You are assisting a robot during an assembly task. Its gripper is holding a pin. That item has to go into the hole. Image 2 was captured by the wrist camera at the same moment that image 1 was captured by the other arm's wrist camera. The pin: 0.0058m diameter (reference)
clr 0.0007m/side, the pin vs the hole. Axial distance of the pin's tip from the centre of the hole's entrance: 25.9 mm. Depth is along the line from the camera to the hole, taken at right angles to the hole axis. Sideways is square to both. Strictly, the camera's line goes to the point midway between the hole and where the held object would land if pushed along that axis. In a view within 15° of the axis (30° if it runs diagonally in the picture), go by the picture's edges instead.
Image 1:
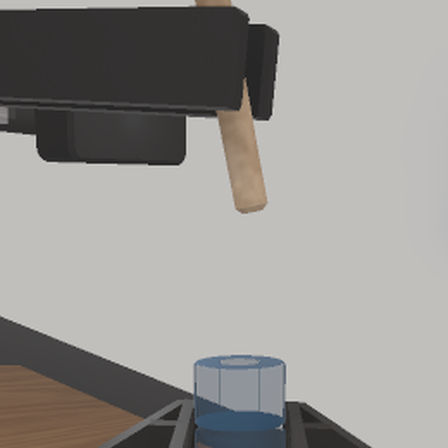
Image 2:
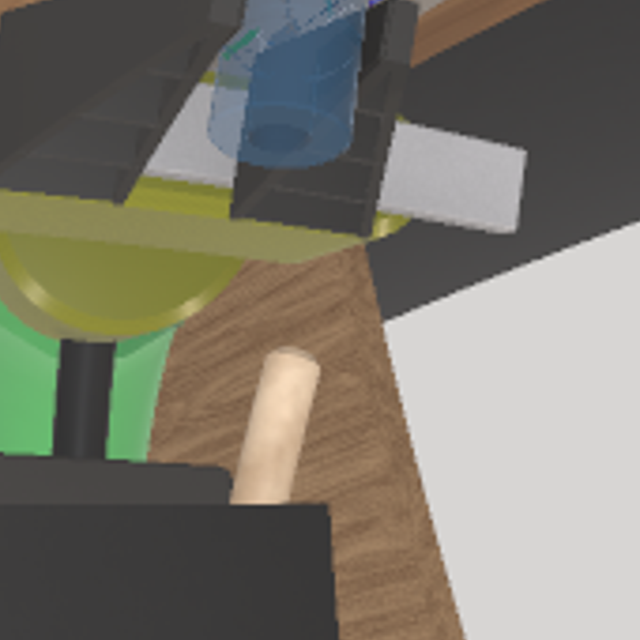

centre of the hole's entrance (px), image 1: (239, 361)
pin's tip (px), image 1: (252, 211)
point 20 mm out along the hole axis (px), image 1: (238, 246)
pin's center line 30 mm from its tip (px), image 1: (217, 26)
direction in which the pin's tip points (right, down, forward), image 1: [0.19, 0.93, 0.30]
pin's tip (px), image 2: (296, 353)
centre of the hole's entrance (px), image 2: (279, 138)
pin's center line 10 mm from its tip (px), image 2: (271, 448)
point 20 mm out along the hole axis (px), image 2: (262, 309)
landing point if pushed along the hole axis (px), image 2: (315, 123)
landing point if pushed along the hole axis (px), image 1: (252, 357)

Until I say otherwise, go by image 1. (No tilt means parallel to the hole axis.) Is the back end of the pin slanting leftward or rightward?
It slants leftward.

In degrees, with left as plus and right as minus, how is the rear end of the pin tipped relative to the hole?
+11°

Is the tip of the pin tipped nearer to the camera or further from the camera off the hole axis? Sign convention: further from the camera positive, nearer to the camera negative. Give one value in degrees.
+5

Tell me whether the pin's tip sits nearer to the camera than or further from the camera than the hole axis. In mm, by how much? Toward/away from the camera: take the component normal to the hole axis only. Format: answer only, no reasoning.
further, 5 mm

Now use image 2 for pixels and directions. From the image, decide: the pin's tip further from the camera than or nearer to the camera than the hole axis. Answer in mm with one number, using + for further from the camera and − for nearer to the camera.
-4

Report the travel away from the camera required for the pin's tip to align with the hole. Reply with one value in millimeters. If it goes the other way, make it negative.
+4

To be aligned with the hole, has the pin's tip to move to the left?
yes

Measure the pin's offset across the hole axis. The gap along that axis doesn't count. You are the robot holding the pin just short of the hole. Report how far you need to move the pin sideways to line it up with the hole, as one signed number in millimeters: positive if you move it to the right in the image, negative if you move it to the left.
-4 mm
